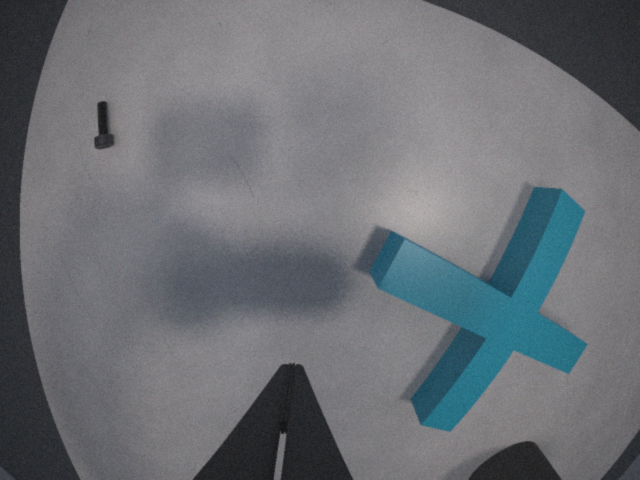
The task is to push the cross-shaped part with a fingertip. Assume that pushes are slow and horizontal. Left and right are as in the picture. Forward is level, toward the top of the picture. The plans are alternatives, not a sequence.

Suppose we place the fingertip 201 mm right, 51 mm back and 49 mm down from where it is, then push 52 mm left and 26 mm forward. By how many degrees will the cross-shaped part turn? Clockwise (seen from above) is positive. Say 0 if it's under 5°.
0

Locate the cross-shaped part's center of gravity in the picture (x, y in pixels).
(501, 316)

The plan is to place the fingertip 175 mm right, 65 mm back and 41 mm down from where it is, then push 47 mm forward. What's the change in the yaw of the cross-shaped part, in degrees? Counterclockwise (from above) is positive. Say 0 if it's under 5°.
18
